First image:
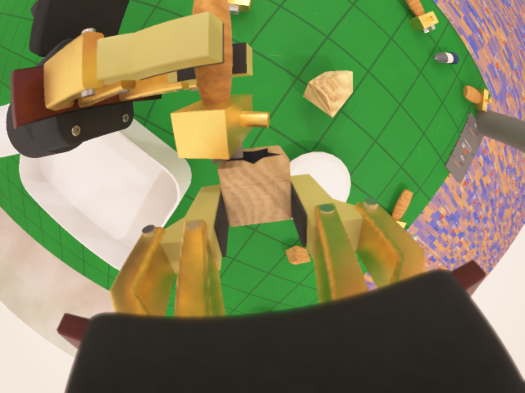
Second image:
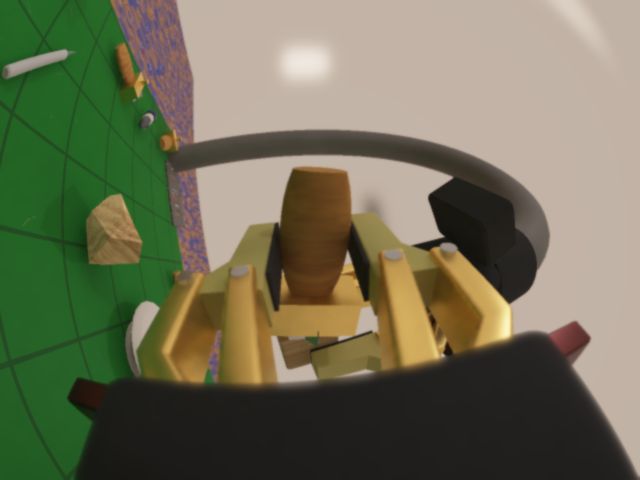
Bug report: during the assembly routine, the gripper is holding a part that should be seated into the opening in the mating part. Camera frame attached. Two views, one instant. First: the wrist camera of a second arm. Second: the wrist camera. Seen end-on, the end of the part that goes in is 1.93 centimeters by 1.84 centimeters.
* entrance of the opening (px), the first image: (252, 155)
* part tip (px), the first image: (222, 154)
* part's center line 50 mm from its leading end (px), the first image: (212, 26)
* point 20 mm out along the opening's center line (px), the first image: (247, 105)
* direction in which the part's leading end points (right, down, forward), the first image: [0.01, 0.82, 0.57]
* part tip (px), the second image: (308, 330)
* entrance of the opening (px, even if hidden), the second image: (301, 313)
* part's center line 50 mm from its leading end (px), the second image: (316, 216)
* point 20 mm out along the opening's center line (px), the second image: (296, 280)
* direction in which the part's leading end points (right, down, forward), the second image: [-0.09, 0.89, 0.44]
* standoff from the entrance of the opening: 2 mm
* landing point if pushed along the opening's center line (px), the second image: (308, 333)
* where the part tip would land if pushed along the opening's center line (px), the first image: (223, 159)

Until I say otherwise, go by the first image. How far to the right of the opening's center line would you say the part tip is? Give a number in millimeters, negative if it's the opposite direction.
-12

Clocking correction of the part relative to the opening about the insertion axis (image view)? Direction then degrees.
CCW 15 deg

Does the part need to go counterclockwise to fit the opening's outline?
Yes

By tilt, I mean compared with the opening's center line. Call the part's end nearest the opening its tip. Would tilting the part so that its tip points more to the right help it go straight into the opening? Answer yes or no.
yes

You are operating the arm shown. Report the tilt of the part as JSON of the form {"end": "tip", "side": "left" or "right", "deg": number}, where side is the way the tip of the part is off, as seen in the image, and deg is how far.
{"end": "tip", "side": "left", "deg": 3}

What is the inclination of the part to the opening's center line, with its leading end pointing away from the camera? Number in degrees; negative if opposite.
9

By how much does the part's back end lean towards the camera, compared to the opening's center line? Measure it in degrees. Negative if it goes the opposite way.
9
